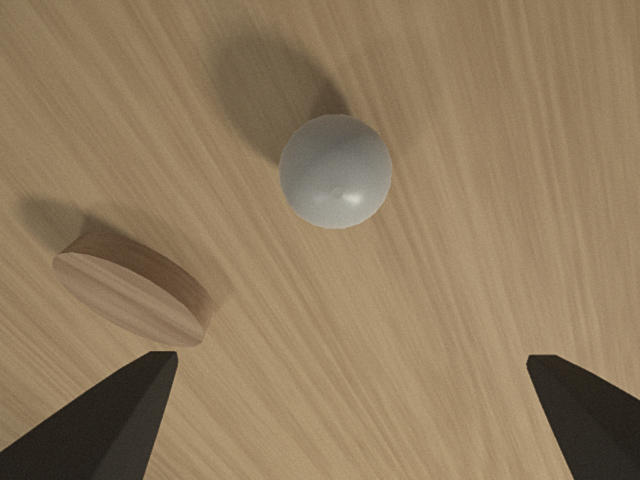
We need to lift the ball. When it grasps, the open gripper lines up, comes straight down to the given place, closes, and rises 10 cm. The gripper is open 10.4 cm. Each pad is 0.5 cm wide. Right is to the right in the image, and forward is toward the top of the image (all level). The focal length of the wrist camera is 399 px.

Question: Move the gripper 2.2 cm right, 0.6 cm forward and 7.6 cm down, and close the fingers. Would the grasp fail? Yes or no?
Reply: Yes
